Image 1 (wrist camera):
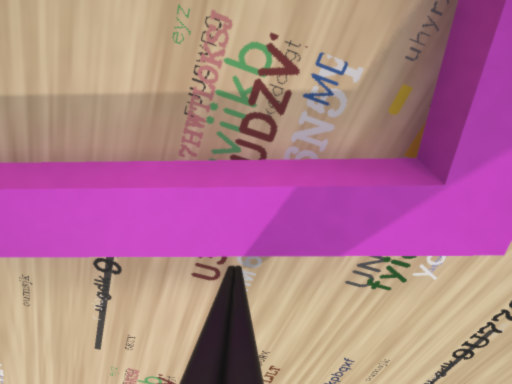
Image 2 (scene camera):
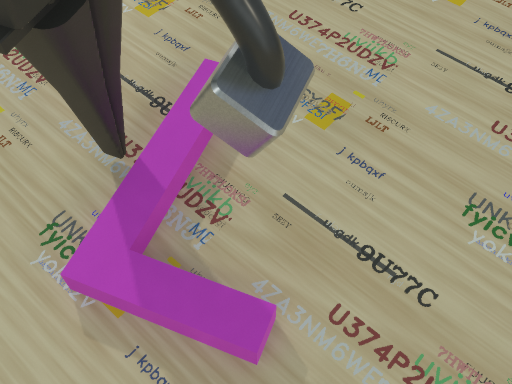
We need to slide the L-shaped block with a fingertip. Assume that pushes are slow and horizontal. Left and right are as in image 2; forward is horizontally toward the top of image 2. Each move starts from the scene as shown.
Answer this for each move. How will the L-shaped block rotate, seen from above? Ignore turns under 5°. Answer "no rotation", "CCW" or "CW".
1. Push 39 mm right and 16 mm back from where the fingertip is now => CW
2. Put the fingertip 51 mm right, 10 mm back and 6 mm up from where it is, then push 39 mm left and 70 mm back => no rotation
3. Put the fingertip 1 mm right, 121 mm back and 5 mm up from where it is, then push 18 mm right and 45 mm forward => no rotation
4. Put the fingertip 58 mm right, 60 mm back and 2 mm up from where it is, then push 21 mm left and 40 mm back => CW
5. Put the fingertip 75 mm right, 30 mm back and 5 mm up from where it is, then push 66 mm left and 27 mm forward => CCW
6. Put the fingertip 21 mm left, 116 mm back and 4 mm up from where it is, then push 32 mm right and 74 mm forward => CW
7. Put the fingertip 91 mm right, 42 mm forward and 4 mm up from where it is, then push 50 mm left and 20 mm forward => CCW
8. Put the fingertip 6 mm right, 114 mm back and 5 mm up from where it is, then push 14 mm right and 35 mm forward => no rotation
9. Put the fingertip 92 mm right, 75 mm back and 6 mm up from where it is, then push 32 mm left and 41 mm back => CW
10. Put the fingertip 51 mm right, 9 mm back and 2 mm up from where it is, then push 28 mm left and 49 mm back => no rotation
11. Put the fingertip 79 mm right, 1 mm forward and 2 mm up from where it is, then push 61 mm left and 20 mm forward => CCW
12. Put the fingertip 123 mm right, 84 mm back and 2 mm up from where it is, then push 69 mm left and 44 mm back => CW
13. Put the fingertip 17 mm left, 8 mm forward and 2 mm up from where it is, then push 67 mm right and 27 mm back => CW
